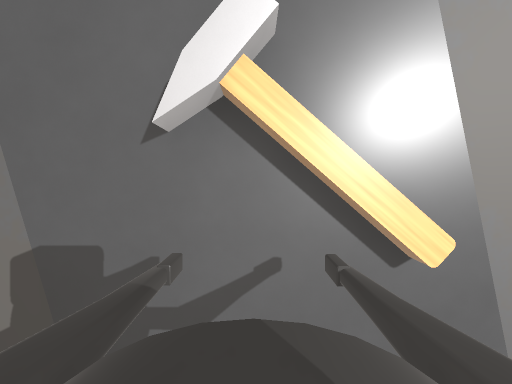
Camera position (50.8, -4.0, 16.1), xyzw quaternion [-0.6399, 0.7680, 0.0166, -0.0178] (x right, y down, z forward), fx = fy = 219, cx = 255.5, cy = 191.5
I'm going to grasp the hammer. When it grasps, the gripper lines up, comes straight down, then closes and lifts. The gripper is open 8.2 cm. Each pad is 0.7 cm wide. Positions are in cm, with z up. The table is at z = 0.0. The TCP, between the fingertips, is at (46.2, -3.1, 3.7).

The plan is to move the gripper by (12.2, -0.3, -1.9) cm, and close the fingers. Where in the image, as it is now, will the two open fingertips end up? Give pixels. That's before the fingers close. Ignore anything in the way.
(159, 64) and (288, 66)

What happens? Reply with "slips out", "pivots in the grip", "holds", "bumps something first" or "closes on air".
holds

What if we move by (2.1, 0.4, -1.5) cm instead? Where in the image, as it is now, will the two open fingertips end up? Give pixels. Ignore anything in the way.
(177, 223) and (305, 224)

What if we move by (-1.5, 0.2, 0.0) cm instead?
(184, 287) and (325, 288)
